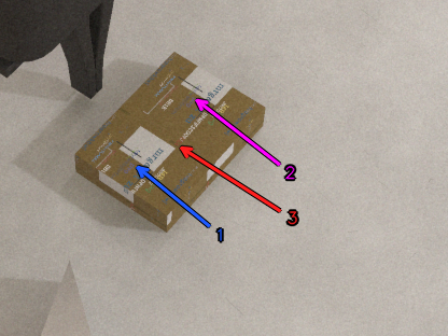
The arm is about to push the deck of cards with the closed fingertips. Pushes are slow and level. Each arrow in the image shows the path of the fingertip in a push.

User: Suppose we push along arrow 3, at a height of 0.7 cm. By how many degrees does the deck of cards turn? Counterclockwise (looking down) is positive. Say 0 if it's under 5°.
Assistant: 0
